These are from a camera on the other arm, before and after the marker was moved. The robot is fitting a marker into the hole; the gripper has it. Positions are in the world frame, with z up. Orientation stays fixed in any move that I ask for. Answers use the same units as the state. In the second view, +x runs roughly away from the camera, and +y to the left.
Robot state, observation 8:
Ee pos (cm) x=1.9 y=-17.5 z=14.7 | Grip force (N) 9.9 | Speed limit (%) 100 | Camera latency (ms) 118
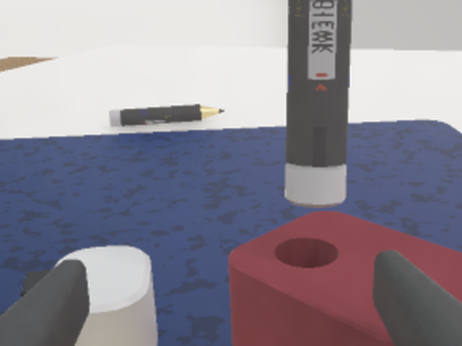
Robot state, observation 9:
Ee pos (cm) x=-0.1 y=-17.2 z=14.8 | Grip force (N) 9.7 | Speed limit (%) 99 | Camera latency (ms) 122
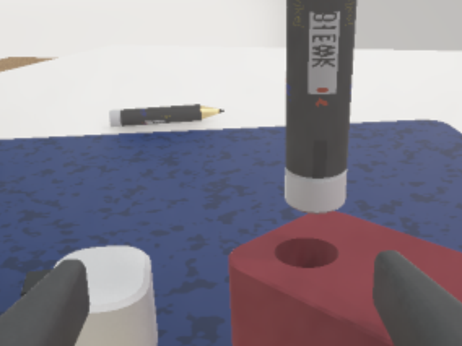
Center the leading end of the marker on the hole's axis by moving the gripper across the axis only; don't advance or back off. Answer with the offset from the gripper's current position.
x=0.1 y=0.2 z=0.0
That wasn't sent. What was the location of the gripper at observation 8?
x=1.9 y=-17.5 z=14.7
